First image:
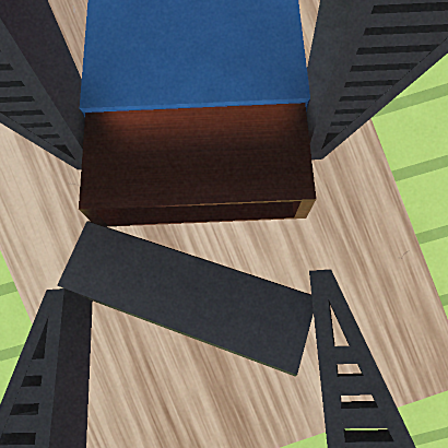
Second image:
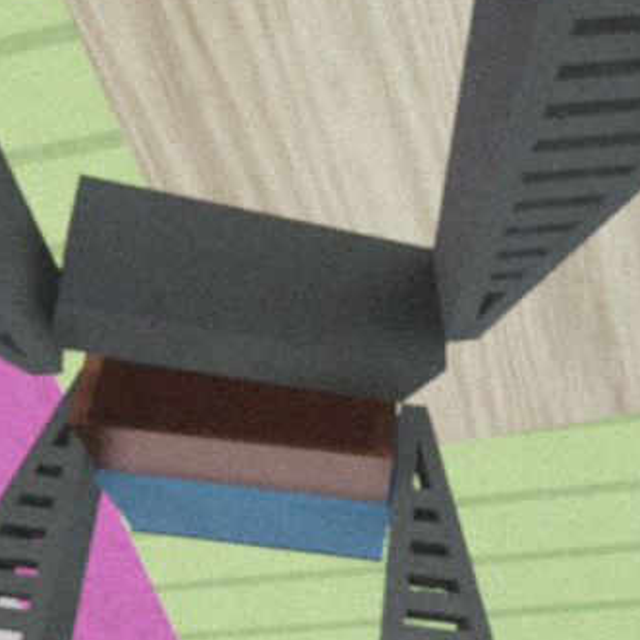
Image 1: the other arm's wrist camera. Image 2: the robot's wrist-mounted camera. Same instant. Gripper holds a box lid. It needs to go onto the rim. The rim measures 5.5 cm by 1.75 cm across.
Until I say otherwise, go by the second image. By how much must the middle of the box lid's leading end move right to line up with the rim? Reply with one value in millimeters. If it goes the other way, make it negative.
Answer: -3.0
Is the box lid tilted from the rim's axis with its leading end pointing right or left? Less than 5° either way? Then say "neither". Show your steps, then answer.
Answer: Leading end at x=237, y=318
10 mm back along its center line: x=255, y=292
If it were straight, that would be at x=231, y=287
The difference has a component of 21.8 px right
At about 6.48 px/mm, that's 21.8 / 6.48 = 3.4 mm
Its rear end leans asin(3.4 / 10) = 20° that way, so its leading end points left
=> Left
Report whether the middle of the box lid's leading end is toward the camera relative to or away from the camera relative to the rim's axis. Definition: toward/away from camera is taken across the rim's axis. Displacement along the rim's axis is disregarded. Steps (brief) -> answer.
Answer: The second image: leading end at x=237, y=318, rim at x=235, y=392
The first image: leading end at x=202, y=265, rim at x=199, y=214
Let g be the gap along the axis, d the offset away from the second image's camera, and s the offset to the right in the second image
s ≈ 3.0 mm
In the second image it looks 11.7 mm out along the axis: 0.41 g + 0.91 d - 0.02 s = 11.7
In the first image it looks 12.9 mm out along the axis: 0.97 g + 0.24 d + 0.1 s = 12.9
Solving: g = 11.0 mm, d = 8.0 mm
=> Away
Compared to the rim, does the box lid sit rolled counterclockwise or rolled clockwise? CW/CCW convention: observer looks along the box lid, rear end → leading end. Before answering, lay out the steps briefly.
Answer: Across its leading end, its midline runs from x=56, y=286 to x=399, y=346
Matched to the rim, that would run from x=60, y=269 to x=399, y=362
So it's rolled about 6° counterclockwise
=> Counterclockwise
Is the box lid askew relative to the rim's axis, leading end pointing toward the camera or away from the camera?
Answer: Away
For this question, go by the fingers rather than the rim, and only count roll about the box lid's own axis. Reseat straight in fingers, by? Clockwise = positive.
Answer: -7°
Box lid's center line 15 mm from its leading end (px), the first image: x=180, y=324
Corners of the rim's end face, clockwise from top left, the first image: x=78, y=209, x=316, y=199, x=306, y=218, x=96, y=227
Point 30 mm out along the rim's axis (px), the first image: x=202, y=345
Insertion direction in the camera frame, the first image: [-0.04, -0.92, 0.39]
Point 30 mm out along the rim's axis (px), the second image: x=215, y=308
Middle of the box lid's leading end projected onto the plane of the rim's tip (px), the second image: x=243, y=347
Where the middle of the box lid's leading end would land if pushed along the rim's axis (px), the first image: x=201, y=222
